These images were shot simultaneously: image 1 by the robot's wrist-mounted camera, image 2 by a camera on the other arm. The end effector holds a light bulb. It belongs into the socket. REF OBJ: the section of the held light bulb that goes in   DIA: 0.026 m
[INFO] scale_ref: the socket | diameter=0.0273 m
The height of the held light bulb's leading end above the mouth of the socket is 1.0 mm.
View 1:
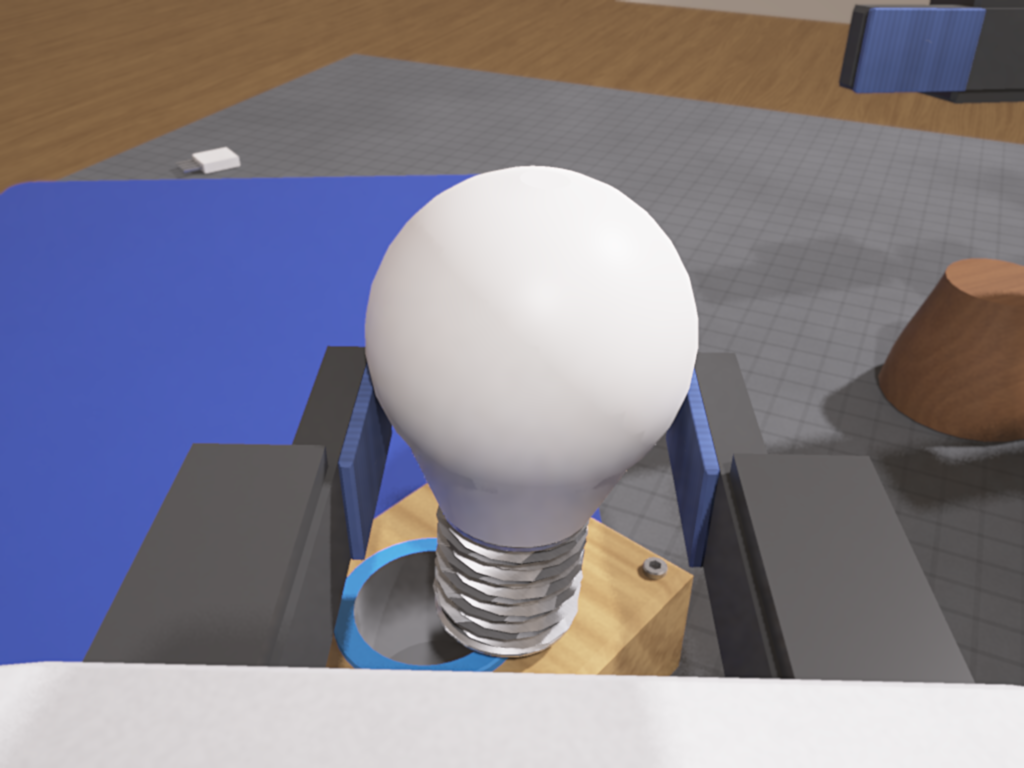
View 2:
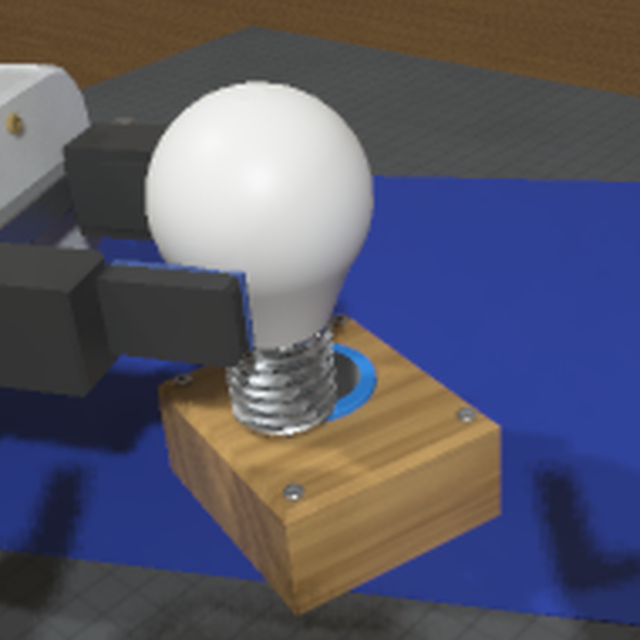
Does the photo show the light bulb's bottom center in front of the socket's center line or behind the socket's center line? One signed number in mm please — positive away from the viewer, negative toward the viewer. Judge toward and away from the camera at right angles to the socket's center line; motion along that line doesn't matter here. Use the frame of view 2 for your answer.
-12.2

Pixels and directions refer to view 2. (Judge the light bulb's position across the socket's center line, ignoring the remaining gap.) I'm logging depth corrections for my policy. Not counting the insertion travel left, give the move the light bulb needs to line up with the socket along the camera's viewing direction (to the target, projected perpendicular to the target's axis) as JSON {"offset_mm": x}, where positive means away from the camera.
{"offset_mm": 12.2}

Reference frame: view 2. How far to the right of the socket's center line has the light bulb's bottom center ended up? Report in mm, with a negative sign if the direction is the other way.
-5.8

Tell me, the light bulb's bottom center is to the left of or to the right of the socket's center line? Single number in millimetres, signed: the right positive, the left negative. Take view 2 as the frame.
-5.8

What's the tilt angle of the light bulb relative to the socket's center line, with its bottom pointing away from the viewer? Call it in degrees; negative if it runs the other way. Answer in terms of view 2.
4

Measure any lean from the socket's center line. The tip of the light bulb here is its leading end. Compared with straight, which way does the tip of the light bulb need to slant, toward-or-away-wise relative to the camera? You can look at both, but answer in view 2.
Toward the camera

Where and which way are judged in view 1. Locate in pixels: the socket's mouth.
[430, 604]

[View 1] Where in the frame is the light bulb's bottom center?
[504, 604]

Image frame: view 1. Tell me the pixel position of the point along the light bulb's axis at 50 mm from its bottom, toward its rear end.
[527, 367]

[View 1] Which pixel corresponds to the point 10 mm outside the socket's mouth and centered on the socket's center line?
[427, 564]

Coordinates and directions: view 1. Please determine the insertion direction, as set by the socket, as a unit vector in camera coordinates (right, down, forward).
[0.00, 0.83, 0.56]

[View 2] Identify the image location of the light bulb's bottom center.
[284, 404]

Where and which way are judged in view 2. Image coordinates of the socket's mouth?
[305, 377]

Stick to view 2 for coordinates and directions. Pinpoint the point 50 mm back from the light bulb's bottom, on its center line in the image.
[262, 221]

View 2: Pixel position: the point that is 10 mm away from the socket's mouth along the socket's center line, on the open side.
[302, 343]

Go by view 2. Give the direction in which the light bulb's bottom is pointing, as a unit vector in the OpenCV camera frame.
[0.08, 0.81, 0.58]

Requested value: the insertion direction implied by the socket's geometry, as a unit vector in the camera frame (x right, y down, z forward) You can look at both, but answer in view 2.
[0.09, 0.85, 0.52]

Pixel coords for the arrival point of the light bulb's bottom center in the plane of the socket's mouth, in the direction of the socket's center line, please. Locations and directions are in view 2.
[285, 407]

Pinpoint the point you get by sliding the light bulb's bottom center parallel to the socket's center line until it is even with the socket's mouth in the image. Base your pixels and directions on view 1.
[504, 608]
